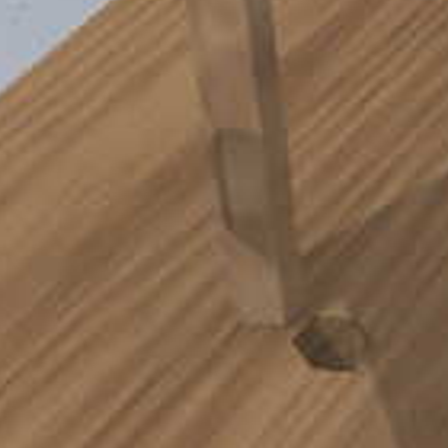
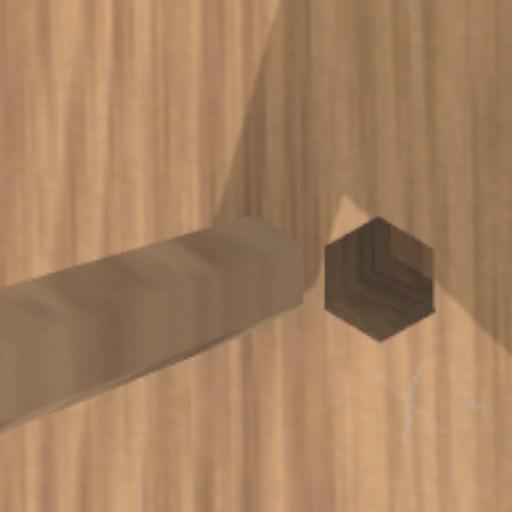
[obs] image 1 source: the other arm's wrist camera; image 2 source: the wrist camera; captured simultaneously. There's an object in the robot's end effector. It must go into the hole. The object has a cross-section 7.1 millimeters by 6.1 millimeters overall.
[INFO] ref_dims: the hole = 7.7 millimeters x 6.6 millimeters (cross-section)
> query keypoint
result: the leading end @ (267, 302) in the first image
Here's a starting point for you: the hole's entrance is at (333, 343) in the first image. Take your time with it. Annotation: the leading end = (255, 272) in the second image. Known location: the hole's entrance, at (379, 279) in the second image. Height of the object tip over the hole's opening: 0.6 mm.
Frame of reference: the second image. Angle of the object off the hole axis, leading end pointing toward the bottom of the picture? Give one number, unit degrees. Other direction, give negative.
1
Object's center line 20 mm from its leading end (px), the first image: (244, 129)
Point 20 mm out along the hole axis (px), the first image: (343, 182)
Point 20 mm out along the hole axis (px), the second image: (311, 337)
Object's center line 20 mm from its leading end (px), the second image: (119, 319)
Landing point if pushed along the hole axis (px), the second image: (257, 270)
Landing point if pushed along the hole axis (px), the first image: (267, 307)
